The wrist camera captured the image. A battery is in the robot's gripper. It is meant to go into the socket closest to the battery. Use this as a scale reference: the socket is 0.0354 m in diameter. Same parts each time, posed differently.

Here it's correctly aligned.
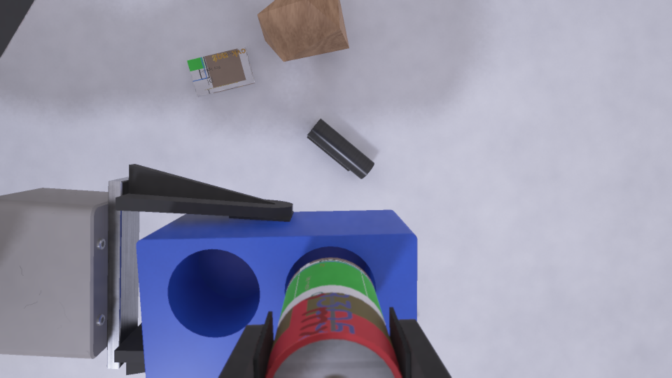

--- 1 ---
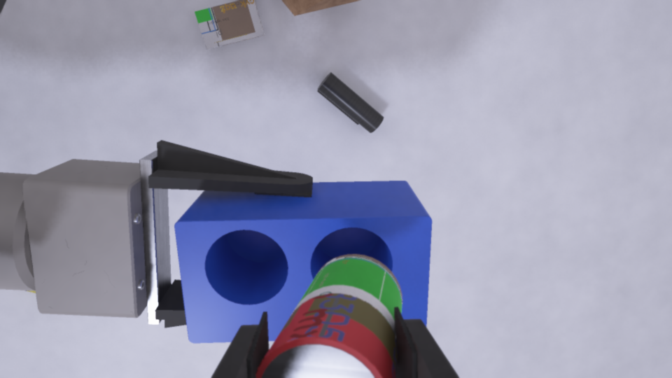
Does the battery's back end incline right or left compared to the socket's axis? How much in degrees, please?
left, 11°

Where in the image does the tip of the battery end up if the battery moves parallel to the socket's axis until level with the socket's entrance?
[351, 260]

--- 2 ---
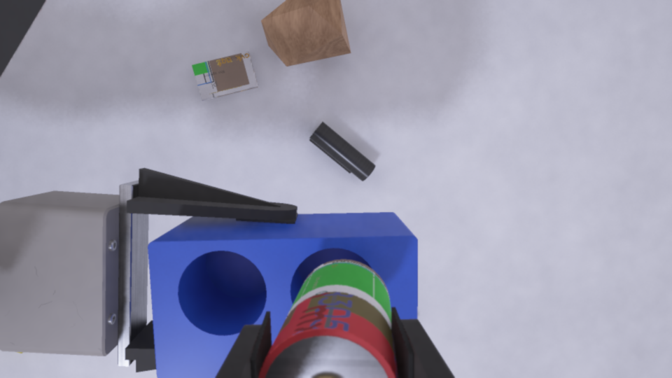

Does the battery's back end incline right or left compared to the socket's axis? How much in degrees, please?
left, 6°

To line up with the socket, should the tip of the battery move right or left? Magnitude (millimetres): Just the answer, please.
left, 3.4 mm

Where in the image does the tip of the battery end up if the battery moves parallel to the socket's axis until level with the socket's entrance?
[342, 286]
